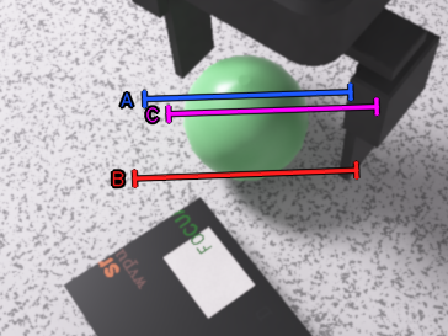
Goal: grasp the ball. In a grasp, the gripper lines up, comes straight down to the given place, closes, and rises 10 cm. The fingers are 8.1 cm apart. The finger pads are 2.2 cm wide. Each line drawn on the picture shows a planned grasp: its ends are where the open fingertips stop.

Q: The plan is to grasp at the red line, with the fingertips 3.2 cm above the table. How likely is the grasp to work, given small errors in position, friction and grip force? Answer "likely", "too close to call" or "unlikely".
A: unlikely
